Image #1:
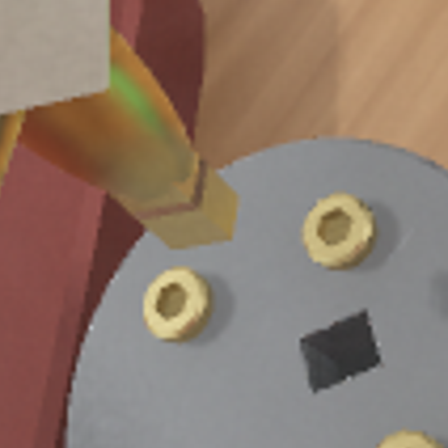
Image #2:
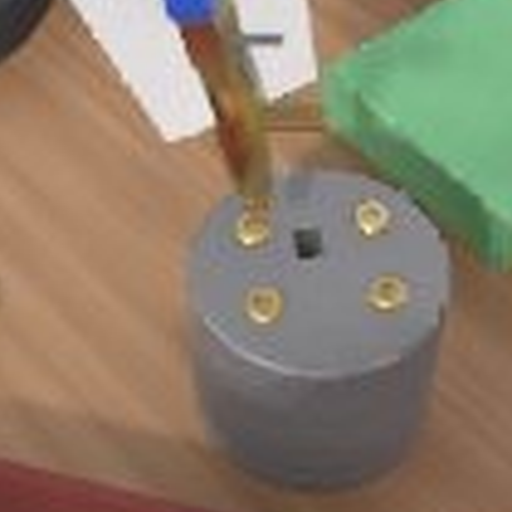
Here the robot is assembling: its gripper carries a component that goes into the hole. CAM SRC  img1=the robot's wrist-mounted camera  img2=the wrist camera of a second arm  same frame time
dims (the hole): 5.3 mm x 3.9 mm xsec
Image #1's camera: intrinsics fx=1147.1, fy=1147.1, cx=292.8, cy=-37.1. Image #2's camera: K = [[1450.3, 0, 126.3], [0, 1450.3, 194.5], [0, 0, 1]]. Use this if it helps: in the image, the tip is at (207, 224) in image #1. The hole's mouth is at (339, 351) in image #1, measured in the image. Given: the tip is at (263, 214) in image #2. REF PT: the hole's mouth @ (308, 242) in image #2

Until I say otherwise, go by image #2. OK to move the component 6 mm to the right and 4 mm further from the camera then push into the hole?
No. Tilt the component's back end 10° to the right and 2° further from the camera, pivoting on its tip. Twist it 17° anticlockwise, as seen from its back end. Then make that move, and slide it straight in.
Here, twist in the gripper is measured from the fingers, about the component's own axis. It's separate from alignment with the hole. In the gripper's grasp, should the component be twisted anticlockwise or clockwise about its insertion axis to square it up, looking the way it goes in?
Anticlockwise
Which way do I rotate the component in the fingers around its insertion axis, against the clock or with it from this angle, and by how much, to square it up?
Against the clock, 32°
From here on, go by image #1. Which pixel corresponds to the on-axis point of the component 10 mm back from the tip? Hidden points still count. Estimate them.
(122, 144)
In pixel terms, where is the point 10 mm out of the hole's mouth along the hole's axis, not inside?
(276, 309)
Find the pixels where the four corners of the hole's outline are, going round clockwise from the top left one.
(299, 339), (365, 310), (381, 363), (312, 393)
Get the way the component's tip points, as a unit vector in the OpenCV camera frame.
[0.47, 0.63, 0.62]
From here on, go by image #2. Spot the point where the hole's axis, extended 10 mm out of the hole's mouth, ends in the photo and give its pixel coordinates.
(310, 198)
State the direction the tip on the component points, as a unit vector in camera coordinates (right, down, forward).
[0.25, 0.61, 0.76]
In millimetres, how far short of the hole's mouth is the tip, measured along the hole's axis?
11 mm
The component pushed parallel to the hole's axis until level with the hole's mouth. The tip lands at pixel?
(263, 262)
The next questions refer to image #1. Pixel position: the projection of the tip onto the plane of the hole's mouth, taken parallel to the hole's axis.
(280, 276)
